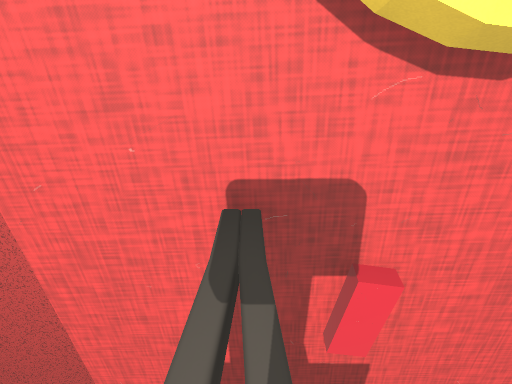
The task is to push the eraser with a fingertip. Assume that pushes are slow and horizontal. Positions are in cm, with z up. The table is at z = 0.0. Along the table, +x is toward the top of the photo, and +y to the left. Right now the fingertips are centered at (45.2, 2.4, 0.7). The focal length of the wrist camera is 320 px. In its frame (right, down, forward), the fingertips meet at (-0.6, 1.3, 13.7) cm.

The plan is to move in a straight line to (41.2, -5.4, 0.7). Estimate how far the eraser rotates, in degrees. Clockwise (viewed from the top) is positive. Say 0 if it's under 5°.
55

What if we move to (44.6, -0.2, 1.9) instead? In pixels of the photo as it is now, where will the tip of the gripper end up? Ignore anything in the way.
(305, 253)
